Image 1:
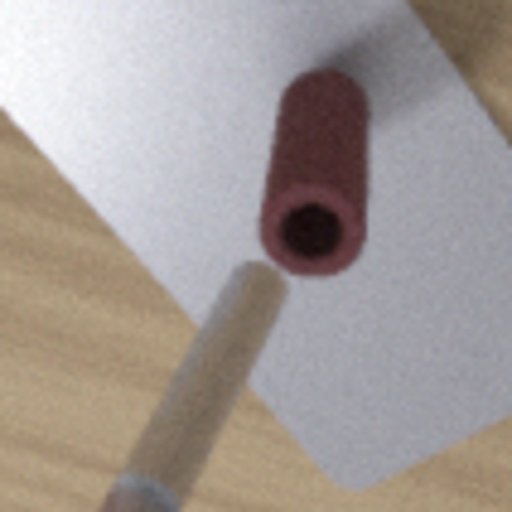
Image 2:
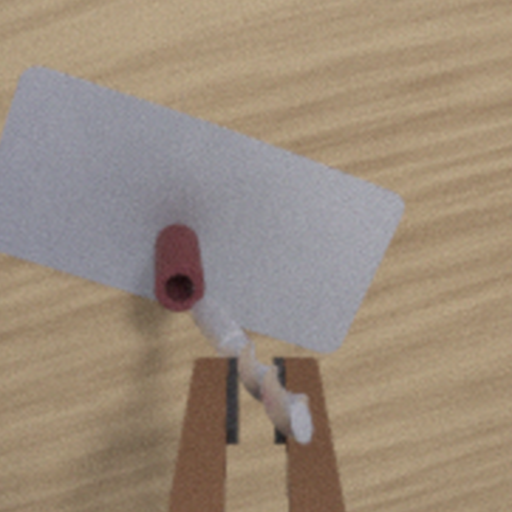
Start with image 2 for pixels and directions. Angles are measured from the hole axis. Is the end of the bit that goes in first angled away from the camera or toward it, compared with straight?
away
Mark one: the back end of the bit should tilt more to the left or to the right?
left
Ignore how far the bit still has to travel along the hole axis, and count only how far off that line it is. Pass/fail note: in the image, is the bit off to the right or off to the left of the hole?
Off to the right
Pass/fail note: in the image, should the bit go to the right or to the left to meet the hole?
To the left
